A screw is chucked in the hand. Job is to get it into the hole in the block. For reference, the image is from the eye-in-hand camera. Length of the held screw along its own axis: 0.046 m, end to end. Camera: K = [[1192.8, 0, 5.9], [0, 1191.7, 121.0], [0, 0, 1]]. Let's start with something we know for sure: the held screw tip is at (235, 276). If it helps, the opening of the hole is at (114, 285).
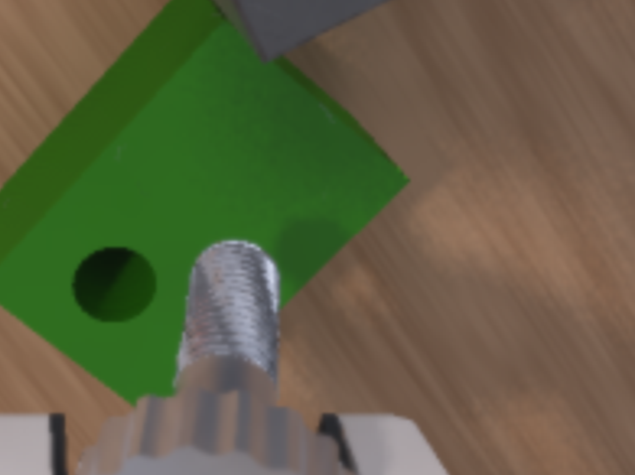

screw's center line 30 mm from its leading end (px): (221, 442)
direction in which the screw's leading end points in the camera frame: [0.21, -0.38, 0.90]
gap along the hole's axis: 26 mm
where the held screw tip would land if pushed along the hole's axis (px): (200, 192)
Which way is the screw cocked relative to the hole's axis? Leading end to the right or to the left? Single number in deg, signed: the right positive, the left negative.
13
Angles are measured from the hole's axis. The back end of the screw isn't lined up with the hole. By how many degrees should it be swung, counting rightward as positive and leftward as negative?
+13°
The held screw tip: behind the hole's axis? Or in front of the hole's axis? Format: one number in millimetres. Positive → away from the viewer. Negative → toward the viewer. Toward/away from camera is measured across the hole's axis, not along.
-10
